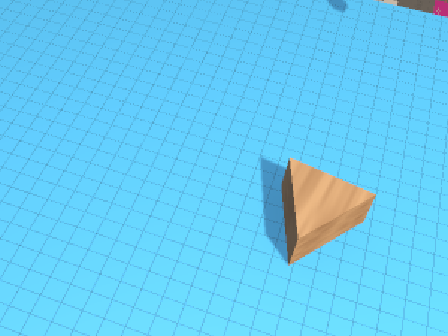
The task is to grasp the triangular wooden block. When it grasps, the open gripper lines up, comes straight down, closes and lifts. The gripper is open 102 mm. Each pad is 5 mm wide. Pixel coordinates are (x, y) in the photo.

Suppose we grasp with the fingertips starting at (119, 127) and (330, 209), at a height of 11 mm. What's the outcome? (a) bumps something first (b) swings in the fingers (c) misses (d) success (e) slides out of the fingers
a
